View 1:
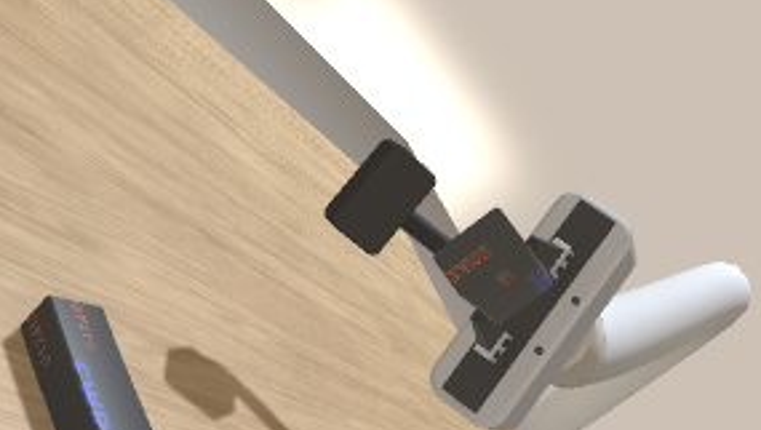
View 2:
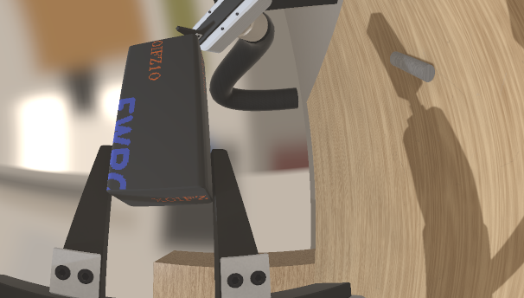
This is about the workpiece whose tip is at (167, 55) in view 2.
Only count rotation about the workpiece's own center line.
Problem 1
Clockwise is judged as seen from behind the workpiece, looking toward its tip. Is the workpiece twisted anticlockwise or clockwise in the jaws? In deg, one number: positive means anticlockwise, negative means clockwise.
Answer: +17
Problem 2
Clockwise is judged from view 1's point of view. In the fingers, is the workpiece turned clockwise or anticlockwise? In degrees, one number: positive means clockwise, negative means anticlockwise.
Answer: +17
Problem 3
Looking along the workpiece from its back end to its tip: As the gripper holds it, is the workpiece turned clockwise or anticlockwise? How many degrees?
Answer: Anticlockwise, 17 degrees
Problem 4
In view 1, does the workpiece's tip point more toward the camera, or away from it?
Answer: Toward
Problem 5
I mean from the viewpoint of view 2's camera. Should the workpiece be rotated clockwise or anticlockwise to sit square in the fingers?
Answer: Clockwise
